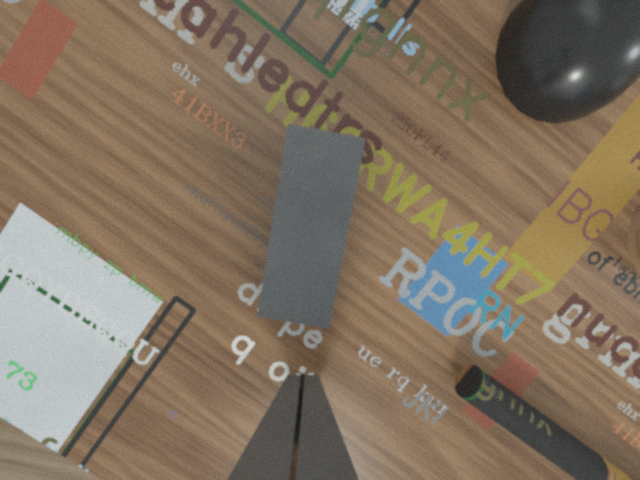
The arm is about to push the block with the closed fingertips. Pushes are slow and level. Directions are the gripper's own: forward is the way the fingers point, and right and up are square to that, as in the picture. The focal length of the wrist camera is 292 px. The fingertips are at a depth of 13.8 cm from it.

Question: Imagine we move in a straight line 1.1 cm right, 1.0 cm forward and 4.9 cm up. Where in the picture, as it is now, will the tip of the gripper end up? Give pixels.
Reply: (324, 282)

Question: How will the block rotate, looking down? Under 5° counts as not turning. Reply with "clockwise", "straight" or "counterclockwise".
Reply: counterclockwise
